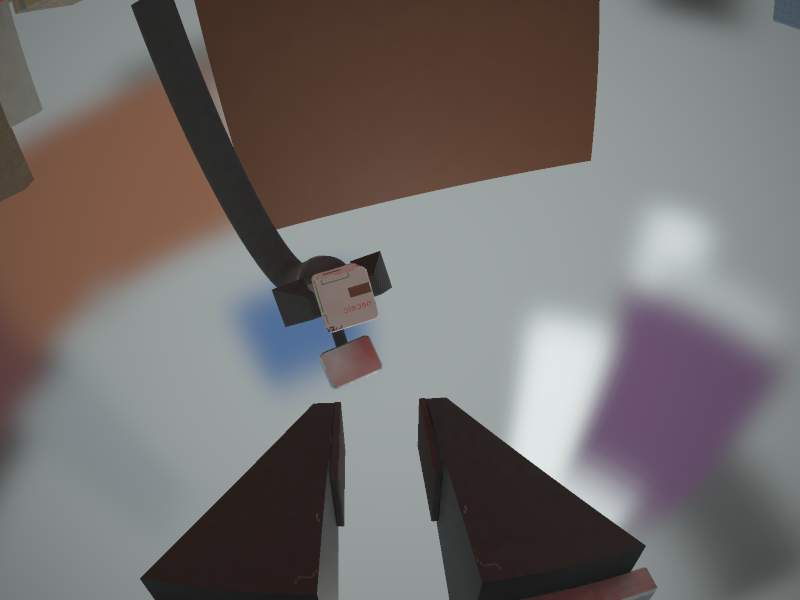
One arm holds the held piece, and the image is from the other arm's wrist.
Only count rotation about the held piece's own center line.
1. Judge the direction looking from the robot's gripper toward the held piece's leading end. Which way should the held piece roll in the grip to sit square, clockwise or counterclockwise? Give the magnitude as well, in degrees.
3 deg clockwise
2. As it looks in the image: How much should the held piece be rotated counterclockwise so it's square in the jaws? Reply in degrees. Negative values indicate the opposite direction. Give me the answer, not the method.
3
